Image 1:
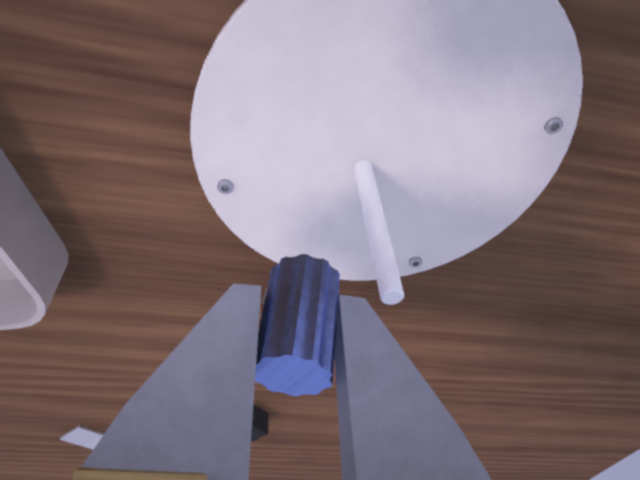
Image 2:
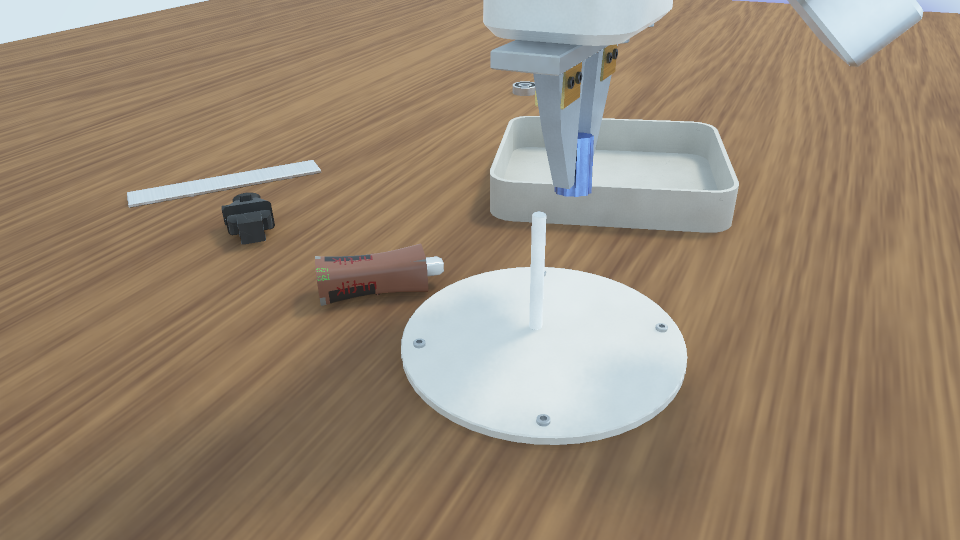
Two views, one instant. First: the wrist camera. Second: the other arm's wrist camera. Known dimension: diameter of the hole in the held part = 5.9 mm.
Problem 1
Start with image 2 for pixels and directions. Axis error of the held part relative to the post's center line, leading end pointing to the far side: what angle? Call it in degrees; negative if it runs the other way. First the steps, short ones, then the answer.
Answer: If it were straight, the held part would be seen about 66° from end-on
It's seen about 75° from end-on
Its back end leans 75 - 66 = 9° to the far side, so its leading end points to the near side
Final answer: -9
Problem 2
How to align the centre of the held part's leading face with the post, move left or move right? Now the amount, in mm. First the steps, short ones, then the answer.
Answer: Leading end at [572, 192], post at [539, 214]
Gap along the axis ≈ 1.6 mm
Pushed straight on, it lands at [572, 195]
Its miss has a component of 32.5 px right
Scale that way ≈ 2.5 px/mm
Offset = 32.5 / 2.5 = 13.0 mm
Final answer: left, 13.0 mm
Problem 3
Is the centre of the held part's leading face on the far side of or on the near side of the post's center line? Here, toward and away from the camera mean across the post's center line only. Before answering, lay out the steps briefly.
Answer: Image 2: leading end at [572, 192], post at [539, 214]
Image 1: leading end at [305, 277], post at [392, 298]
Let g be the gap along the axis, d the offset away from image 2's camera, and s the offset to the right in image 2
s ≈ 13.0 mm
In image 2 it looks 9.5 mm out along the axis: 0.9 g + 0.43 d - 0.01 s = 9.5
In image 1 it looks -17.1 mm across the axis (right is positive): -0.99 d + 0.12 s = -17.1
Solving: g = 1.7 mm, d = 18.8 mm
Final answer: far side
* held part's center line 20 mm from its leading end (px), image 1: [293, 360]
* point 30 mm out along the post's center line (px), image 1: [421, 421]
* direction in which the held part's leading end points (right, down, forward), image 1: [0.09, -0.72, 0.69]
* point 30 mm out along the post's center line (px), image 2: [541, 140]
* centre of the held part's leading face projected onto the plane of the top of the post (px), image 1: [305, 272]
